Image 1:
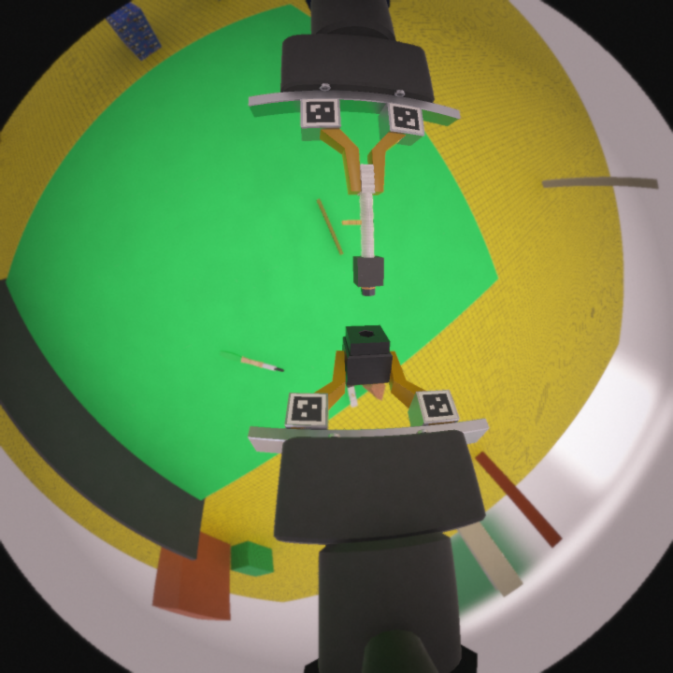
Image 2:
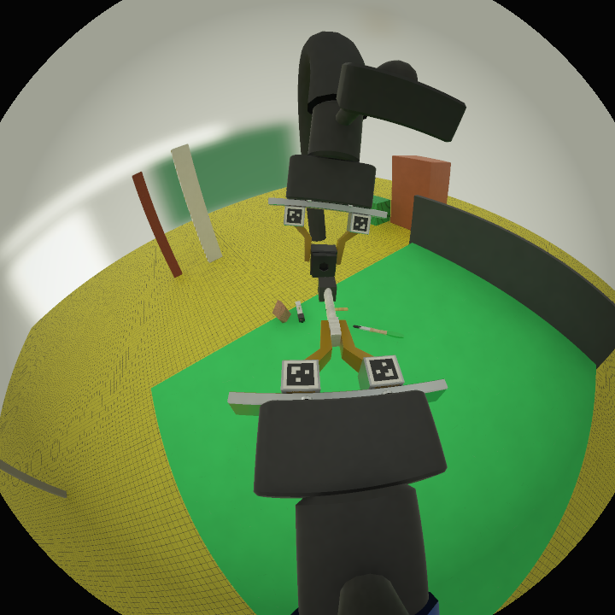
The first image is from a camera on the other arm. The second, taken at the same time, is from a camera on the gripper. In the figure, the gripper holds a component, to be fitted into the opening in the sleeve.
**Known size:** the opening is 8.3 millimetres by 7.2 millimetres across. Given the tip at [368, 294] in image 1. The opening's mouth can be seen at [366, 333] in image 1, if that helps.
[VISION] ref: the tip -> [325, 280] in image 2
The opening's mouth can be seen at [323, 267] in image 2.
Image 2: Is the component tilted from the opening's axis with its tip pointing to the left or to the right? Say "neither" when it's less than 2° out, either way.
neither

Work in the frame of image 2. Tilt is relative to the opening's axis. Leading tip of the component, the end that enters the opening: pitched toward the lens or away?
Toward the lens

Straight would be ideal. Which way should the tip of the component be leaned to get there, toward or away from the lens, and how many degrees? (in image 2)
Away from the lens, 3°

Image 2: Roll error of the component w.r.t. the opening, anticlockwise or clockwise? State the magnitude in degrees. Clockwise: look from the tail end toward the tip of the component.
Hard to tell from this view: probably between 11° clockwise and 20° anticlockwise. I'd look again from closer, or from another side.

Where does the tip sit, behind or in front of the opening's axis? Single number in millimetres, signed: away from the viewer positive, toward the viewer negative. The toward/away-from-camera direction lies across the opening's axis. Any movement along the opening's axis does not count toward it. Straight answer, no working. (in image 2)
1.3
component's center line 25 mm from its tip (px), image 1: [367, 242]
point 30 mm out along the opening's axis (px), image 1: [369, 274]
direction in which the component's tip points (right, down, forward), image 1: [0.04, 0.92, 0.39]
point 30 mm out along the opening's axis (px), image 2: [326, 285]
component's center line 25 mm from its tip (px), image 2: [328, 300]
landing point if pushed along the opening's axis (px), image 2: [323, 268]
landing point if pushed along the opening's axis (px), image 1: [366, 332]

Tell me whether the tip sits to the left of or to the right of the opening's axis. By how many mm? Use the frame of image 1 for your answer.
left, 0.2 mm
